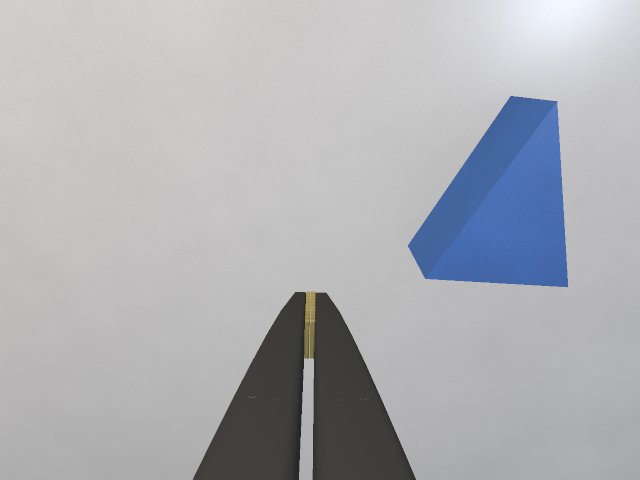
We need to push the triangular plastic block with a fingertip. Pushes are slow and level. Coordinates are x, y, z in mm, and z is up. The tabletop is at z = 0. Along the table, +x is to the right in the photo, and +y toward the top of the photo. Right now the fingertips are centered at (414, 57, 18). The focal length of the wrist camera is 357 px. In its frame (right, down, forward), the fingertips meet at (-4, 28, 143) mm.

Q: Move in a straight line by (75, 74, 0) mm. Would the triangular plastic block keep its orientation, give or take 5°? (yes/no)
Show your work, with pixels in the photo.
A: The push goes from (310, 309) to (544, 115).
In the photo, it goes mostly right.
The center of mass is at (495, 216). Projected to the push's height, it's at (501, 220).
The push's line passes above the center of mass.
Pushing right, above the center of mass, turns it clockwise.
Answer: no

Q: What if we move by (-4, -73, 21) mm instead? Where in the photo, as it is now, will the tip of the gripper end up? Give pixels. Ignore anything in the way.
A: (301, 475)

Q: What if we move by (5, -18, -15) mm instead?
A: (322, 322)
